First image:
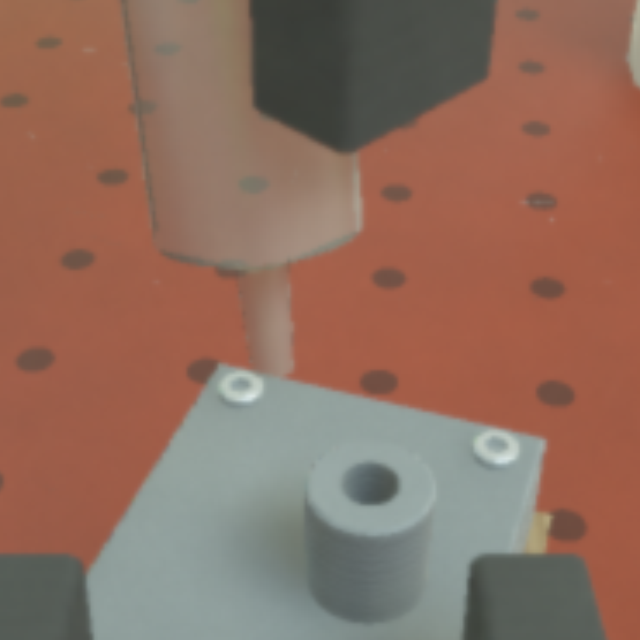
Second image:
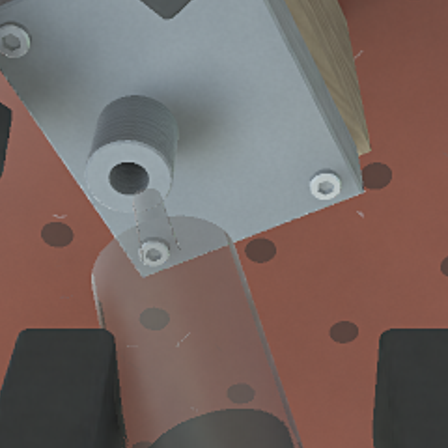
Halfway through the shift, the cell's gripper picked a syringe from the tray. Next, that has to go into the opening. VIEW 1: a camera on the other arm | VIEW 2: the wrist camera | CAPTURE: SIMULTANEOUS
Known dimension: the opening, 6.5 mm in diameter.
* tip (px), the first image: (272, 369)
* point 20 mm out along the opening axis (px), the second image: (115, 256)
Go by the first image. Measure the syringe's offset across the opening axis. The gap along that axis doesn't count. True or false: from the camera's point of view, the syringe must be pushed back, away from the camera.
True
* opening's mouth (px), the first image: (370, 483)
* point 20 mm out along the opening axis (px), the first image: (376, 339)
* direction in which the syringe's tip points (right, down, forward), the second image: [-0.28, -0.63, 0.73]
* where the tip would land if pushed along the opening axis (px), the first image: (276, 505)
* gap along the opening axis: 1.9 cm
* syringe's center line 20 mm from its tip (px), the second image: (174, 304)
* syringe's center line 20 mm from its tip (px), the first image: (251, 166)
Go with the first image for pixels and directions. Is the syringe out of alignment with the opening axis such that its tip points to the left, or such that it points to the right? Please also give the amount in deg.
5 deg right
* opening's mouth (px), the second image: (129, 178)
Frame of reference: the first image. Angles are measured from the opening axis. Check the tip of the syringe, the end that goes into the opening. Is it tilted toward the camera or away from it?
Toward the camera
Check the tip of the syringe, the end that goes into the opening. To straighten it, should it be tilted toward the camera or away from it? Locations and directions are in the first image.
Away from it
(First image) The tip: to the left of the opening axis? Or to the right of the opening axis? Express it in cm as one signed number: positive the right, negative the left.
-1.0
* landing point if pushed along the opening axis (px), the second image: (156, 129)
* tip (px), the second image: (146, 198)
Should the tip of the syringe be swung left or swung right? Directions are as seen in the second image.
It should be swung right.
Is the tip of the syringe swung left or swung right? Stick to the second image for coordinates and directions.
It's swung left.
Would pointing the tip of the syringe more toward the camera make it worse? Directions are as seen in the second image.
Yes
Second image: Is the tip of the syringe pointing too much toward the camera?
Yes
